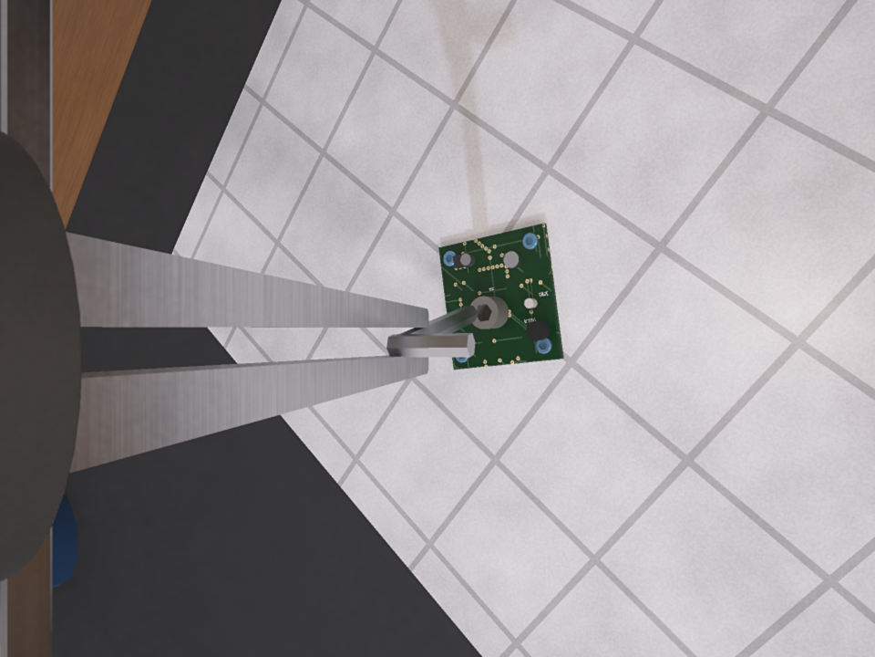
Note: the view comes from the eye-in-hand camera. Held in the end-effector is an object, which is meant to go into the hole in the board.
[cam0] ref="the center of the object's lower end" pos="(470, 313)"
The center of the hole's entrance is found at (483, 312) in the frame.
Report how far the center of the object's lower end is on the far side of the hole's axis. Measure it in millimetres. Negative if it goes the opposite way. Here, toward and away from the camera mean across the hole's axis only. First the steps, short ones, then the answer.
Tip at (470, 313), hole at (483, 312)
Gap along the axis ≈ 8.7 mm
Pushed straight in, it lands at (481, 313)
Its miss has a component of 1.6 px farther from the camera
Scale that way ≈ 2.47 px/mm
Offset = 1.6 / 2.47 = 0.6 mm
Answer: 0.6
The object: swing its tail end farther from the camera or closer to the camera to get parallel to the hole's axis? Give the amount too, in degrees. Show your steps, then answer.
Tip at (470, 313)
50 mm back along its center line: (410, 342)
If it were straight, that would be at (382, 315)
The difference has a component of 24.2 px closer to the camera
At about 2.96 px/mm, that's 24.2 / 2.96 = 8.2 mm
Its tail end leans asin(8.2 / 50) = 9° that way, so its tip points farther from the camera
Answer: 9° farther
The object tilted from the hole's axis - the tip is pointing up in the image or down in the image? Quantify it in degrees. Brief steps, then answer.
Tip at (470, 313)
50 mm back along its center line: (410, 342)
If it were straight, that would be at (382, 315)
The difference has a component of 27.0 px down in the image
At about 3.65 px/mm, that's 27.0 / 3.65 = 7.4 mm
Its tail end leans asin(7.4 / 50) = 9° that way, so its tip points up in the image
Answer: 9° up
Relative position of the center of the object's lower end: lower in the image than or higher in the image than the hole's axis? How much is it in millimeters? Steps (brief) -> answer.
Tip at (470, 313), hole at (483, 312)
Gap along the axis ≈ 8.7 mm
Pushed straight in, it lands at (481, 313)
Its miss has a component of 0.6 px down in the image
Scale that way ≈ 2.78 px/mm
Offset = 0.6 / 2.78 = 0.2 mm
Answer: 0.2 mm lower
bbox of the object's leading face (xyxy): [461, 305, 478, 321]
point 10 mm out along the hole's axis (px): (469, 312)
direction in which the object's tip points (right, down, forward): [0.38, -0.18, 0.91]
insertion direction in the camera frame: [0.53, -0.03, 0.85]
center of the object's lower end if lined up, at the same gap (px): (471, 312)
